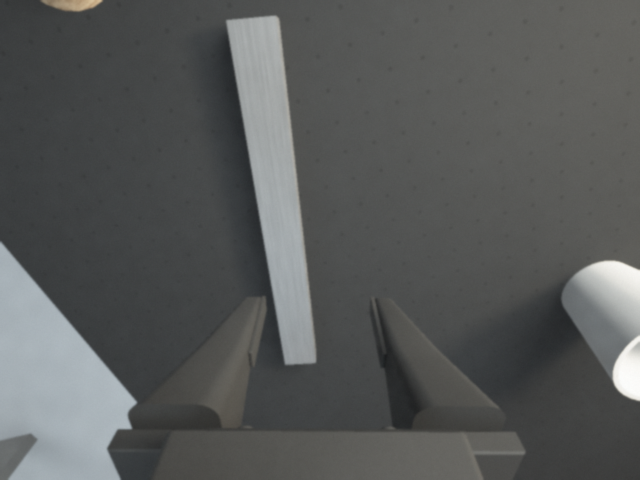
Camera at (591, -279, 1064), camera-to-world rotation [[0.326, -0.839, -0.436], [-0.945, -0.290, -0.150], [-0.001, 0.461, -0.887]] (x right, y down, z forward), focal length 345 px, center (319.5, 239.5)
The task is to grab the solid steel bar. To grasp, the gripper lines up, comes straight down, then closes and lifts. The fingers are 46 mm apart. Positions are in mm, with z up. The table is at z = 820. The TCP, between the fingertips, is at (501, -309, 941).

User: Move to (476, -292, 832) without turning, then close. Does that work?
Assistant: Yes.

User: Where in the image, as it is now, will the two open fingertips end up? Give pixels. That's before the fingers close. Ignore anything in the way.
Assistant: (255, 231) and (317, 231)
